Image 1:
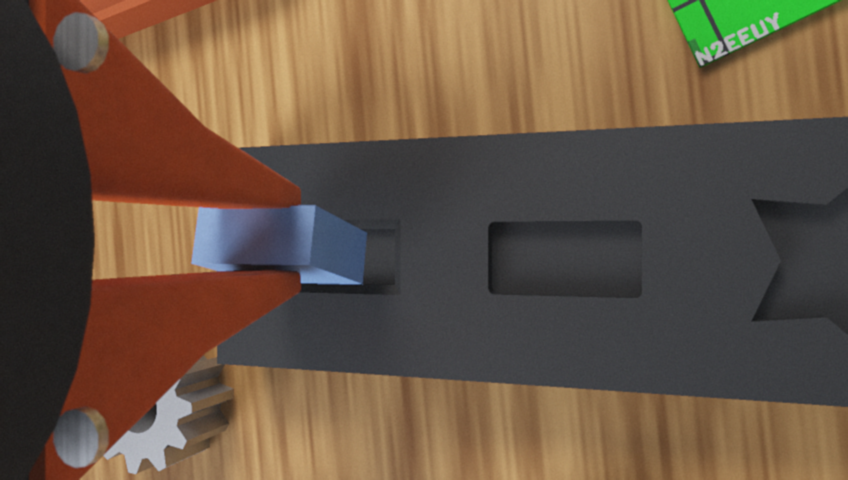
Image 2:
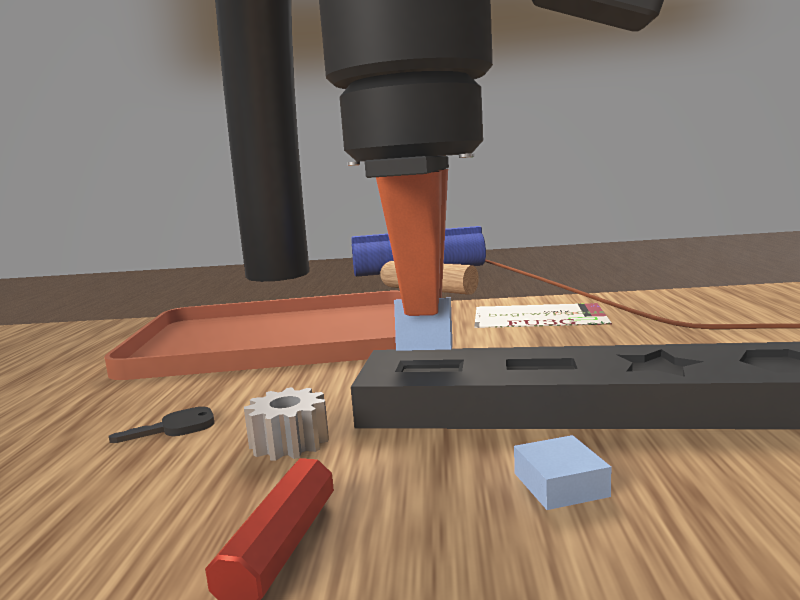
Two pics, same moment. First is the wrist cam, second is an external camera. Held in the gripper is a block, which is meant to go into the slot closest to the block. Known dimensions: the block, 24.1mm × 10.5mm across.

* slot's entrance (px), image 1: [337, 256]
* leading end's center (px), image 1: [311, 257]
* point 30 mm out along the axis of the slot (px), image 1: [260, 260]
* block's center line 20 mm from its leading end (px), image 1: [258, 237]
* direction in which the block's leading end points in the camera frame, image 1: [0.33, 0.20, 0.92]
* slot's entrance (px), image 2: [430, 365]
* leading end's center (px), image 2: [424, 348]
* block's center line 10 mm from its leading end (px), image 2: [423, 326]
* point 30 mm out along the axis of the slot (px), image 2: [426, 300]
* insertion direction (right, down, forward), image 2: [0.07, 0.97, 0.22]
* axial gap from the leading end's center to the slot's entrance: 0.008 m
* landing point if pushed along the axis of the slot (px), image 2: [425, 365]
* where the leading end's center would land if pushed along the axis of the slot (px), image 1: [329, 257]

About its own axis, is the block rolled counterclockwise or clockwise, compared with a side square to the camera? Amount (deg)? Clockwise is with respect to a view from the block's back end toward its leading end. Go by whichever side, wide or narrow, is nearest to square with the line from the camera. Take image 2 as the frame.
clockwise, 7 degrees

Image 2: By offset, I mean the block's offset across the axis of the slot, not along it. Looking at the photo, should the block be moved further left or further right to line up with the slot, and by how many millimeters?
Further right, 2 mm

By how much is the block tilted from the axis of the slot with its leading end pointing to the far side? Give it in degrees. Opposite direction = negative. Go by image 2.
-12

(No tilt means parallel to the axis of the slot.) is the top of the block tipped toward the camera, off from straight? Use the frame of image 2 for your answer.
no

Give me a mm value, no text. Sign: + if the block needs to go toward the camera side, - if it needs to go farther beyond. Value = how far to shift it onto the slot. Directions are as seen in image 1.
2

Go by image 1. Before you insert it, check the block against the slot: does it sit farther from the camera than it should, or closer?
Farther
